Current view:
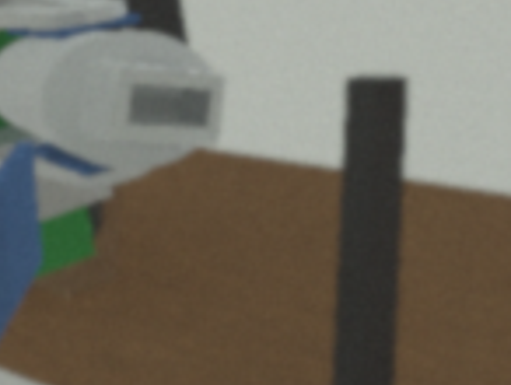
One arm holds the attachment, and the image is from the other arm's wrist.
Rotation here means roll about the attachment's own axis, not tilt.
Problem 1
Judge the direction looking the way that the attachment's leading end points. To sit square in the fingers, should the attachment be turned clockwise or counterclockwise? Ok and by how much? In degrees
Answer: clockwise, 18°

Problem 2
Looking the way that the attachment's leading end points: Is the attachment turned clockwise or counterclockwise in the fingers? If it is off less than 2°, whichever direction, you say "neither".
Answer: counterclockwise

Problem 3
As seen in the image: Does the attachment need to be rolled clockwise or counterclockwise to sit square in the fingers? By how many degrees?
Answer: counterclockwise, 18°
